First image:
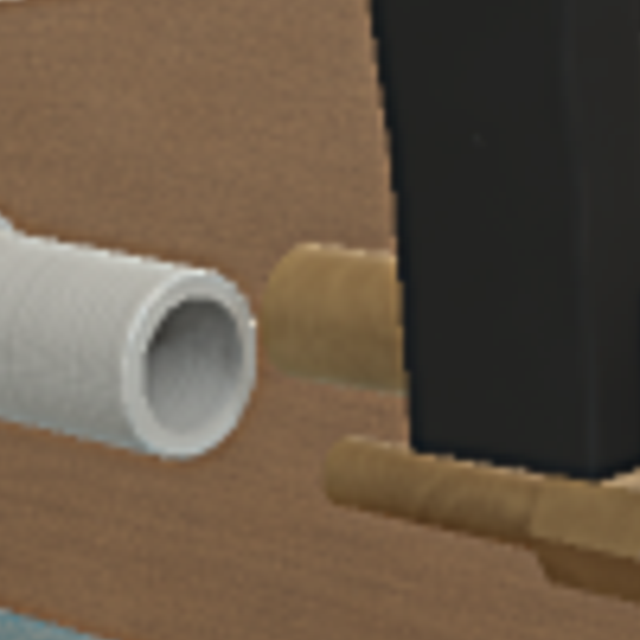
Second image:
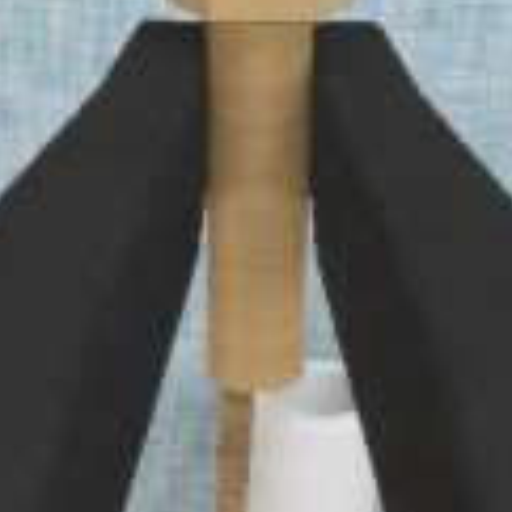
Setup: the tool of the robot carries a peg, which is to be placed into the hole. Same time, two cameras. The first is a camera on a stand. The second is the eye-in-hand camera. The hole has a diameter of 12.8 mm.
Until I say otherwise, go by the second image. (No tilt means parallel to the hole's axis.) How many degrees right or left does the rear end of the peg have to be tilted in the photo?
2° right.

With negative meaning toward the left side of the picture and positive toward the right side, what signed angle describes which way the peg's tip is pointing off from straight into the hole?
+2°

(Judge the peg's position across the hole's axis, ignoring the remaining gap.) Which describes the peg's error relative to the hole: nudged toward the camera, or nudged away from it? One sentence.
It's nudged toward the camera.

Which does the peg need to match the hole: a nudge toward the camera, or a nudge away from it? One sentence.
It needs a nudge away from the camera.

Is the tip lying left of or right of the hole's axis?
left

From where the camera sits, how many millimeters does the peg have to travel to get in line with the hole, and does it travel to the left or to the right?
8.7 mm, to the right
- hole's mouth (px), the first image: (193, 365)
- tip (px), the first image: (305, 311)
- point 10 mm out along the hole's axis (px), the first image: (271, 382)
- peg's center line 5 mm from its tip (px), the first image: (347, 317)
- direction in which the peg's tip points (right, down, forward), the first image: [-0.78, -0.11, 0.61]
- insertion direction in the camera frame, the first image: [-0.76, -0.14, 0.64]
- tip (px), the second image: (255, 368)
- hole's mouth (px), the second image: (320, 390)
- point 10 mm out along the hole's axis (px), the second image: (326, 326)
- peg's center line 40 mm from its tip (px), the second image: (259, 79)
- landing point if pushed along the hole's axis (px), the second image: (253, 404)
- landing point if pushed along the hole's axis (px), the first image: (261, 302)
